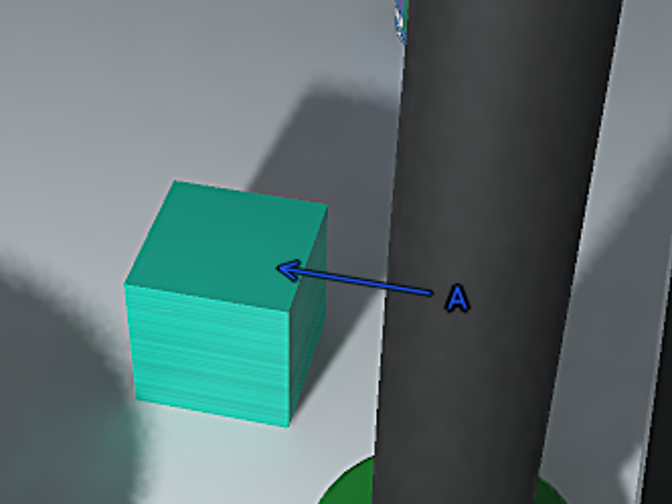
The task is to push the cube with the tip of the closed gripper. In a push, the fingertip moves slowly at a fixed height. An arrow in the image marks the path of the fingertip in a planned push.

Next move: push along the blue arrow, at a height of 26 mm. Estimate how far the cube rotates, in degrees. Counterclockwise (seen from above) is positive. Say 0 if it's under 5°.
32
